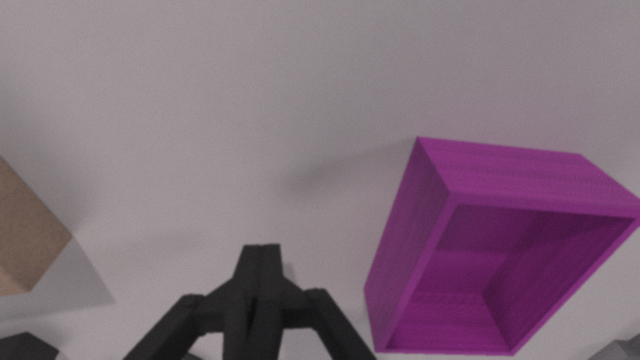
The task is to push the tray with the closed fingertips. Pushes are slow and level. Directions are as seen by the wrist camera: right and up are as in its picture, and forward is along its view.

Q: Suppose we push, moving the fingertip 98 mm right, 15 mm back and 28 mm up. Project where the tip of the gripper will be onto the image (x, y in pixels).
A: (520, 188)

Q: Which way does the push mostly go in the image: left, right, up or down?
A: right

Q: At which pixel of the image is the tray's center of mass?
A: (466, 252)

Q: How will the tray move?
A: It slides, and turns clockwise by about 40° (seen from above).

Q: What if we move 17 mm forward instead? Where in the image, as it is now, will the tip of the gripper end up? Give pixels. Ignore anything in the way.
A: (269, 246)
